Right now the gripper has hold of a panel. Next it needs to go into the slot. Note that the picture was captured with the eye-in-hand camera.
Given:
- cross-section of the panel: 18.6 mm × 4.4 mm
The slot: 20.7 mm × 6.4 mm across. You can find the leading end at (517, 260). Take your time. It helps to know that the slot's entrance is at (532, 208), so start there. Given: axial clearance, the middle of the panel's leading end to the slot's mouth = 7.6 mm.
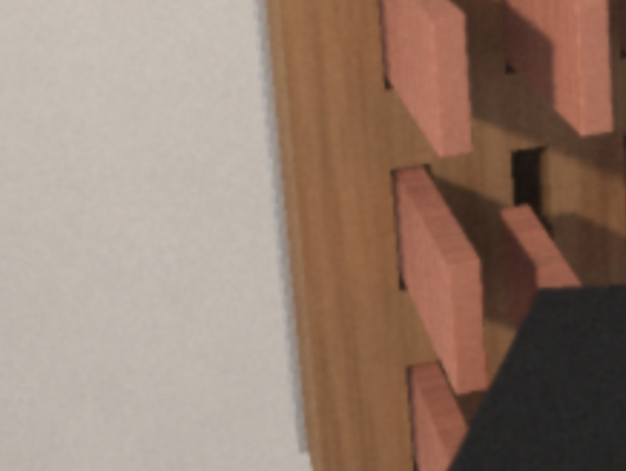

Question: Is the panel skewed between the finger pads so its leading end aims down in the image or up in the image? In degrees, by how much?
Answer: 0°
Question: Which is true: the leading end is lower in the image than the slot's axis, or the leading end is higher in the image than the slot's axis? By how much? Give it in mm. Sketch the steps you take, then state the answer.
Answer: Leading end at (517, 260), slot at (532, 208)
Gap along the axis ≈ 7.6 mm
Pushed straight in, it lands at (505, 242)
Its miss has a component of 30.8 px down in the image
Scale that way ≈ 5.79 px/mm
Offset = 30.8 / 5.79 = 5.3 mm
Final answer: 5.3 mm lower
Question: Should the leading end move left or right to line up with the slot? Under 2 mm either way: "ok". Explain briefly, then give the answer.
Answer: Leading end at (517, 260), slot at (532, 208)
Gap along the axis ≈ 7.6 mm
Pushed straight in, it lands at (505, 242)
Its miss has a component of 27.9 px left
Scale that way ≈ 5.99 px/mm
Offset = 27.9 / 5.99 = 4.7 mm
Final answer: right
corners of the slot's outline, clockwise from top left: (510, 151), (548, 145), (554, 263), (517, 270)
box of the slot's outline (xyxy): [510, 145, 554, 270]
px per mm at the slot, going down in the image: 5.8
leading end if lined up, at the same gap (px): (545, 224)
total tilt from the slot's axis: 3°
